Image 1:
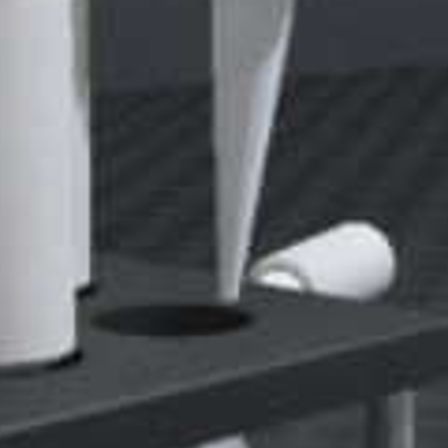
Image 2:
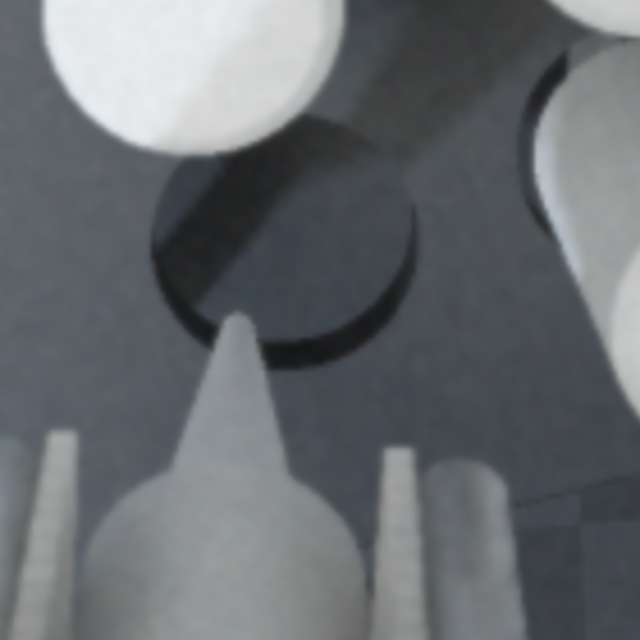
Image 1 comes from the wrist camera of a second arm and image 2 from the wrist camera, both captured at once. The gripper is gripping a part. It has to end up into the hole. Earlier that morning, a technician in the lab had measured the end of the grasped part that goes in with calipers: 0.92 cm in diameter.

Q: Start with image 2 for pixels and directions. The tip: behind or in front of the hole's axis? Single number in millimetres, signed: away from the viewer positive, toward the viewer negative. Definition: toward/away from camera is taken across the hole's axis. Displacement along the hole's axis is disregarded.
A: 4.4
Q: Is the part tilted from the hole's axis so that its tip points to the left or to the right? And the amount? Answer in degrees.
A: right, 2.9°
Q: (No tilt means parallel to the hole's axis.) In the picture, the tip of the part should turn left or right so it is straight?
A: left
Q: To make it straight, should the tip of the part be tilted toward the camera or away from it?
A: The tip should be tilted 4.1° away from the camera.
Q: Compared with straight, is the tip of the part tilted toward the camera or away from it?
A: The tip is tilted 4.1° toward the camera.
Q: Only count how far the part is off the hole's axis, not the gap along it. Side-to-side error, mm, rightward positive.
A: -3.4 mm
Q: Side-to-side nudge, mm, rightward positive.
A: 3.4 mm
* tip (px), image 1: (227, 298)
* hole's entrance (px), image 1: (173, 320)
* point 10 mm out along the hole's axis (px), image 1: (172, 222)
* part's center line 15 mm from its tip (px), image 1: (240, 152)
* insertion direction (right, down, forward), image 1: [0.00, 1.00, 0.07]
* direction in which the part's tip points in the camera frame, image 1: [-0.08, 0.99, 0.06]
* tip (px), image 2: (238, 327)
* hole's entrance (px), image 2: (285, 243)
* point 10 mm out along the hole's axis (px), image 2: (291, 291)
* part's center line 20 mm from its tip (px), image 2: (230, 465)
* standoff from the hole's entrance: 2.1 mm
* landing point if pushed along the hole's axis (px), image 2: (237, 316)
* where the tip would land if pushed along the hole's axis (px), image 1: (228, 319)
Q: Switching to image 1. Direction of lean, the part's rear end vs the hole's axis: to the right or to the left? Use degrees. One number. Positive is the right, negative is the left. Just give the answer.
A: 5.0
